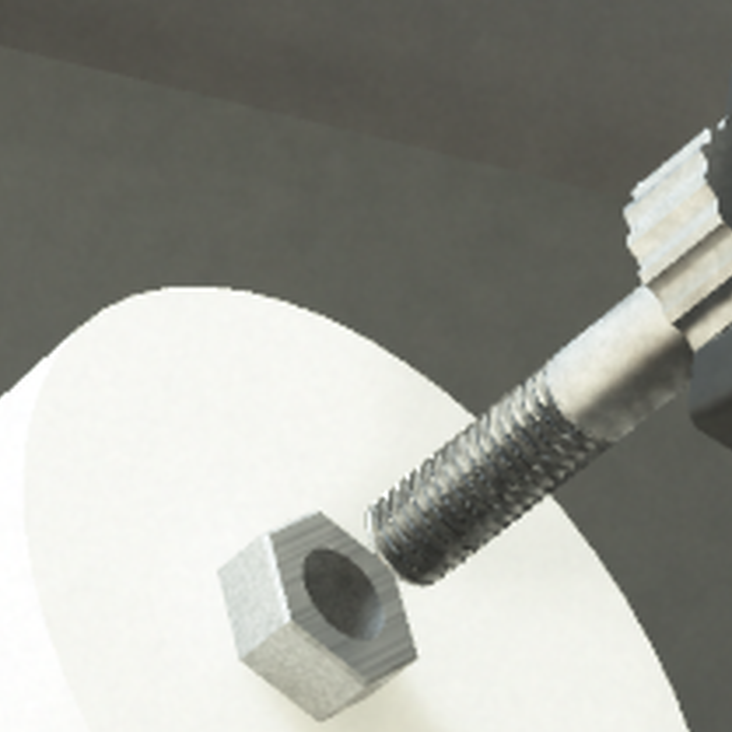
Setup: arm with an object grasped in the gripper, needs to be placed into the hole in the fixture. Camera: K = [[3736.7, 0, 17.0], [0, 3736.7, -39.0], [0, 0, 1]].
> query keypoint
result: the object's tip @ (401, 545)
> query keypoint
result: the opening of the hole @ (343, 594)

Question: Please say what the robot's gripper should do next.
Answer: It's lined up and straight, so guide it straight in.

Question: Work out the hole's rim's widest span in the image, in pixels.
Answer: 107 px

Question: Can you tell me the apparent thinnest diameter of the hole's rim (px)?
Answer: 60 px

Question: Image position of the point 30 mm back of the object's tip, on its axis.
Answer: (667, 333)

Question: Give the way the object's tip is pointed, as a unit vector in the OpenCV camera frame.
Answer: [-0.60, 0.60, 0.53]

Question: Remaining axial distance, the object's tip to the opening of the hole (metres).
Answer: 0.007 m

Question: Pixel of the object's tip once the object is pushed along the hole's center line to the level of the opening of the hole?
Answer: (342, 593)

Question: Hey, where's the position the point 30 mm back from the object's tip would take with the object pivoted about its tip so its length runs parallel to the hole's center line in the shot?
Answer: (667, 333)
